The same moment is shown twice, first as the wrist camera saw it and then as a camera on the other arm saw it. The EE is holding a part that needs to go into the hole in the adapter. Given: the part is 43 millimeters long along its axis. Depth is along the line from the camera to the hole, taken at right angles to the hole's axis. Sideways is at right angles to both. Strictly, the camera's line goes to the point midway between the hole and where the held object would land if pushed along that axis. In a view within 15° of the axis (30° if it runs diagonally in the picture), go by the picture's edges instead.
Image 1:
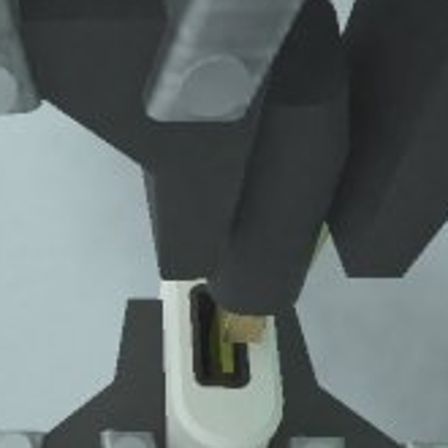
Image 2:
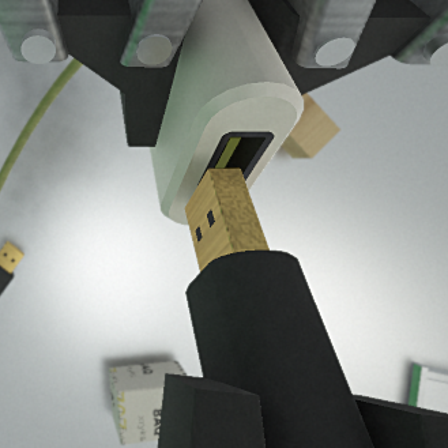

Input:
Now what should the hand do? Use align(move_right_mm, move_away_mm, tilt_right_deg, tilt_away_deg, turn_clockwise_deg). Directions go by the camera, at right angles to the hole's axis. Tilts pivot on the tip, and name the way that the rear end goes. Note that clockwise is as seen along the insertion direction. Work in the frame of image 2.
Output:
align(3.9, -2.3, 0, -3, -1)
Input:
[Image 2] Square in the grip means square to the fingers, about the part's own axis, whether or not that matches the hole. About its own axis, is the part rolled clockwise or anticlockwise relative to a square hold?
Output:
Clockwise
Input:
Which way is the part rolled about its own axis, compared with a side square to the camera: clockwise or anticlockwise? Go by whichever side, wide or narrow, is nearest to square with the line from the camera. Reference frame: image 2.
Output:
Clockwise
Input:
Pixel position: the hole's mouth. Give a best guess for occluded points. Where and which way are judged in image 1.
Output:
[218, 334]
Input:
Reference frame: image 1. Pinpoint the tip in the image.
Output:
[238, 301]
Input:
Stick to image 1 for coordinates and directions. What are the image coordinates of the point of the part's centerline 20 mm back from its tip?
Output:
[257, 208]
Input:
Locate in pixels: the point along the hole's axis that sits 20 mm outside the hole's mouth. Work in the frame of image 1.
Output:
[240, 255]
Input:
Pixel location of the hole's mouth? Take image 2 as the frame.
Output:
[232, 163]
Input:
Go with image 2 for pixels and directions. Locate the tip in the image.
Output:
[209, 188]
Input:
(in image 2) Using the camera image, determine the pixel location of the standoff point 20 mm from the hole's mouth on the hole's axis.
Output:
[284, 317]
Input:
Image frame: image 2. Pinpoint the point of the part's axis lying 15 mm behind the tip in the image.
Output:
[242, 299]
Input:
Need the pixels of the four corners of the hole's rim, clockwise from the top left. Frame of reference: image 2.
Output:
[229, 136], [266, 136], [234, 186], [203, 186]
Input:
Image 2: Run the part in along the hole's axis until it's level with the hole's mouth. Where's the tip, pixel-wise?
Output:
[206, 178]
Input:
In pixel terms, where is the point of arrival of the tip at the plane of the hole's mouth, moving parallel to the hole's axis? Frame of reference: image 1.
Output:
[236, 307]
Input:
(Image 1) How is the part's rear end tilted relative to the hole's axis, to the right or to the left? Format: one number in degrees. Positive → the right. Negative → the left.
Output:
-3
